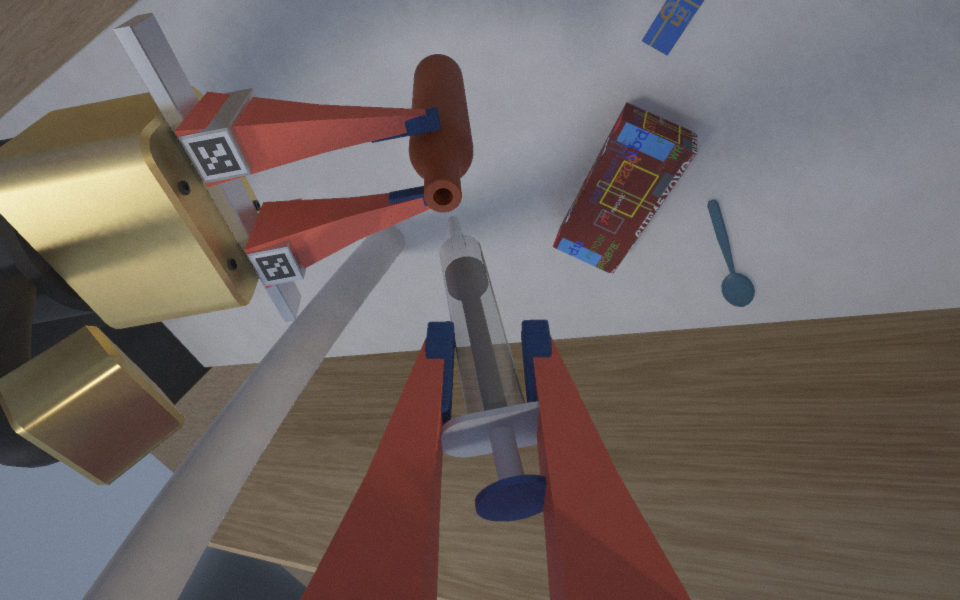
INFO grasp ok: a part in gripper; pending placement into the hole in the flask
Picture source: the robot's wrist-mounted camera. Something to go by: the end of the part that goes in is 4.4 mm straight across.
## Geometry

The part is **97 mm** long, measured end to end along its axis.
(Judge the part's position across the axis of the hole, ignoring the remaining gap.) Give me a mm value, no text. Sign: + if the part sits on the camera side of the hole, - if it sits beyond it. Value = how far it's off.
-2.8
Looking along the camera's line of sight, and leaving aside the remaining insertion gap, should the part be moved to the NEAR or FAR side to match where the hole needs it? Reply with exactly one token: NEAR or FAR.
NEAR
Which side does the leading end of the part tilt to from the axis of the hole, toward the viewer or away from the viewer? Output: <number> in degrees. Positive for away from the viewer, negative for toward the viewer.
0
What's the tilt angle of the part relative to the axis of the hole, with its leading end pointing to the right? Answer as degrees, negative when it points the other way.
-5
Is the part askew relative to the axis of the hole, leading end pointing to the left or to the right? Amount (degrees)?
5 degrees left
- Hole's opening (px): [443, 196]
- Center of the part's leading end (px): [453, 220]
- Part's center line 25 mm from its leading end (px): [463, 266]
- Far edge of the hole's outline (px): [443, 205]
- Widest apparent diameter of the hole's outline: 20 px
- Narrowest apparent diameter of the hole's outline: 17 px
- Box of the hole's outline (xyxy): [433, 188, 453, 205]
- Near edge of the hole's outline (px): [442, 188]
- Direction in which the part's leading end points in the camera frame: [-0.15, -0.67, 0.73]
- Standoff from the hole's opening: 10.8 mm
